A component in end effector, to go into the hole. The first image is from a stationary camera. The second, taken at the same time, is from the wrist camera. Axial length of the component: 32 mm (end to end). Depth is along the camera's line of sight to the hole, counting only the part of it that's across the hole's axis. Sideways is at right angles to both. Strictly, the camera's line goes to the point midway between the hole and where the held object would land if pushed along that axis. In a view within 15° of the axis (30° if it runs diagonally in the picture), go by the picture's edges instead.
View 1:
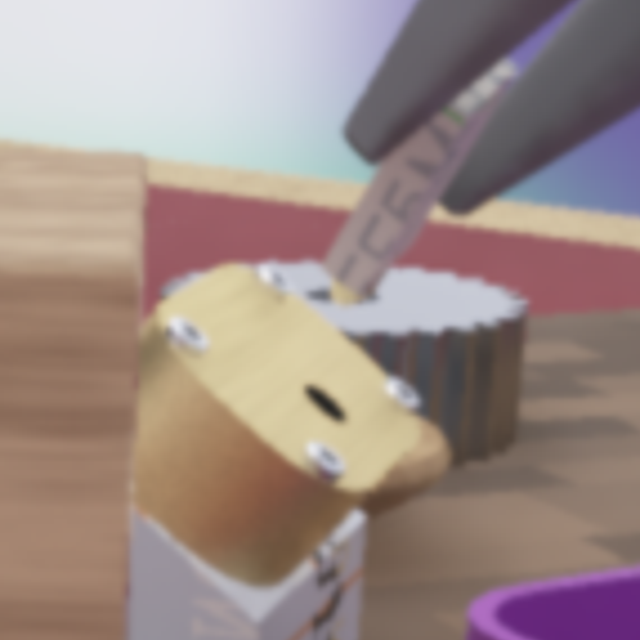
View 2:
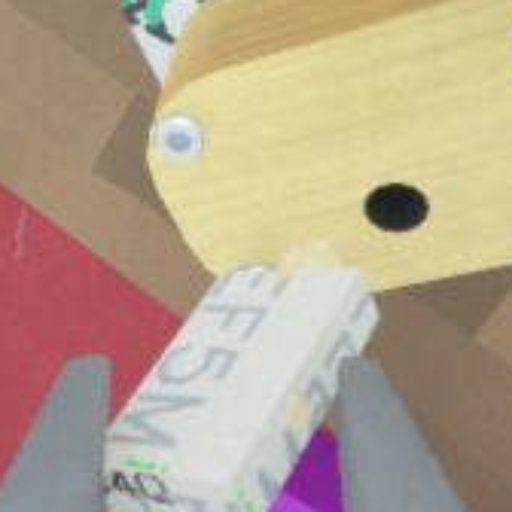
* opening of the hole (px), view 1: (325, 403)
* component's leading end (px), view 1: (341, 298)
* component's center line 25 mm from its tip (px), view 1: (441, 128)
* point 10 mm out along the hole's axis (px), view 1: (381, 341)
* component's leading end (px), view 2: (328, 250)
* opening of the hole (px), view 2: (396, 208)
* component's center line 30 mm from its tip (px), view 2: (177, 480)
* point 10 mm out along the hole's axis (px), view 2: (392, 275)
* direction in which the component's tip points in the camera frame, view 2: [0.48, -0.64, 0.60]
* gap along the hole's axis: 12 mm
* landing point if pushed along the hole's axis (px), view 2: (337, 170)
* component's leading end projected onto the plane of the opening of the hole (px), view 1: (276, 374)
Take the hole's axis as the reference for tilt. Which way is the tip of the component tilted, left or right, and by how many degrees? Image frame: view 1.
Right, 9 degrees
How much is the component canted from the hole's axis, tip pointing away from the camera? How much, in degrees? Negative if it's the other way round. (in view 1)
17
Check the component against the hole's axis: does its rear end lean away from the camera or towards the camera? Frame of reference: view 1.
towards
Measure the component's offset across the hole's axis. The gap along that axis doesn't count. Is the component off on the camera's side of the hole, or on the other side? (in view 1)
the camera's side
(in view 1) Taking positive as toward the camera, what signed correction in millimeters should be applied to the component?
-4 mm
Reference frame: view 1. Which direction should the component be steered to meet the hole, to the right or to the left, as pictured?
It should be steered to the right.
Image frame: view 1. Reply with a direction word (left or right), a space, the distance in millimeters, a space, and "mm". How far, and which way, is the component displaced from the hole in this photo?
left 7 mm
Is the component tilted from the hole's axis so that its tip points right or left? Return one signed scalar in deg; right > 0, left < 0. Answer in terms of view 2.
19
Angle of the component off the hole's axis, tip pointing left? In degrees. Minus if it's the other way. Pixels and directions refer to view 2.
-19
